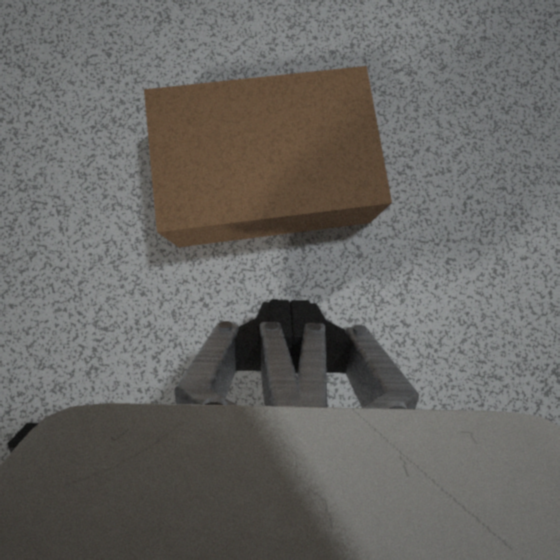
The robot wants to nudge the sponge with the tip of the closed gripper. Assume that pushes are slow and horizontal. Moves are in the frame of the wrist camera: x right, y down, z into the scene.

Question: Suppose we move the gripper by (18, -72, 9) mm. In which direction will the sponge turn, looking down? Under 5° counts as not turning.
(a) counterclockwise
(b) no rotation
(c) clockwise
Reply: a

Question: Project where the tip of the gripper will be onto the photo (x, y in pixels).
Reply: (329, 150)

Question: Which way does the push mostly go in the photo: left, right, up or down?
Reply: up

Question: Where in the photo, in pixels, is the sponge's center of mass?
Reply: (267, 162)

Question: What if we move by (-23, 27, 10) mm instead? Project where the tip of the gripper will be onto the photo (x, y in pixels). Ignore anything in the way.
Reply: (237, 373)

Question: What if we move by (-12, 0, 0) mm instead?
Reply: (259, 316)

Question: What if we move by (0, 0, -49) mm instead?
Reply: (295, 341)
